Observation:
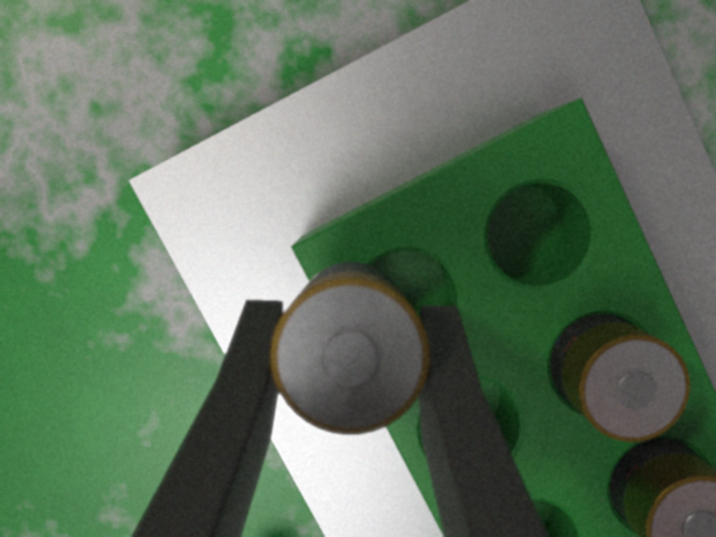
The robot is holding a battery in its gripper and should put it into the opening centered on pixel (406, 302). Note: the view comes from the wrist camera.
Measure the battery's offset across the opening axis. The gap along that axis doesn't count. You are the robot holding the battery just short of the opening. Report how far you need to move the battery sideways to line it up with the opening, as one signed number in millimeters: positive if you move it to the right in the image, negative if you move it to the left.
+18 mm
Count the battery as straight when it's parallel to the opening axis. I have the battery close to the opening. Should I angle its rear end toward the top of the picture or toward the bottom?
Bottom
